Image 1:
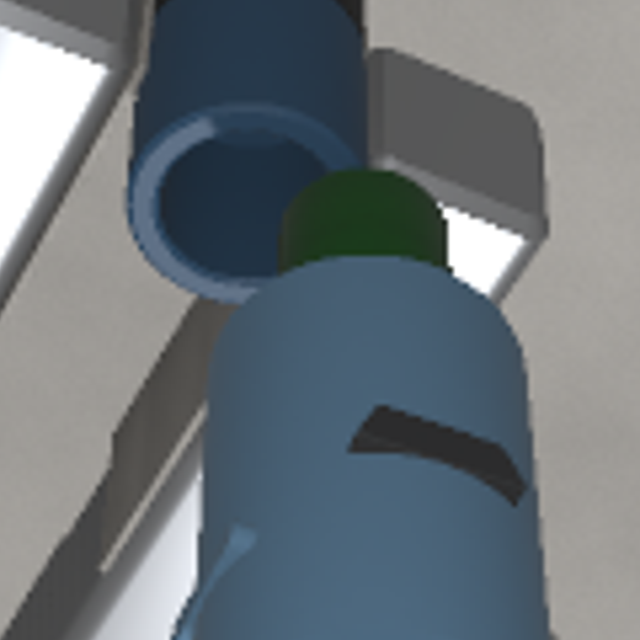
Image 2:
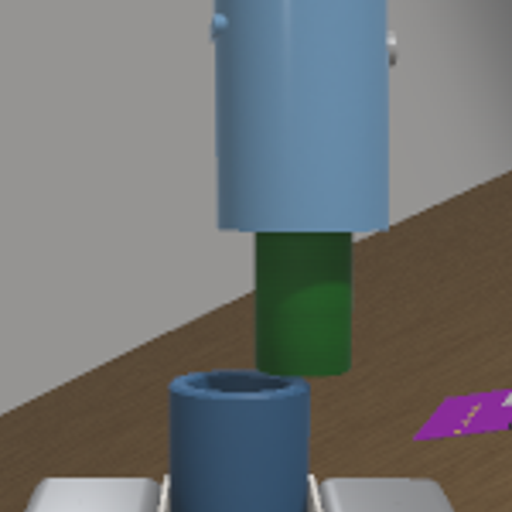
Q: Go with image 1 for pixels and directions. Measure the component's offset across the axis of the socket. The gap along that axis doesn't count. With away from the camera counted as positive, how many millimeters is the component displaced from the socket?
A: 1.1 mm
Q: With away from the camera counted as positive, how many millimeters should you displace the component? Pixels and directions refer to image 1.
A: -1.1 mm
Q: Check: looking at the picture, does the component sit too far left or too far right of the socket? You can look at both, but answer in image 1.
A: Too far right
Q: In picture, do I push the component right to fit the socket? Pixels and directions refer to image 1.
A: No
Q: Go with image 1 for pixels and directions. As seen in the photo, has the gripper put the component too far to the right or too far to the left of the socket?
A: It has put it too far to the right.
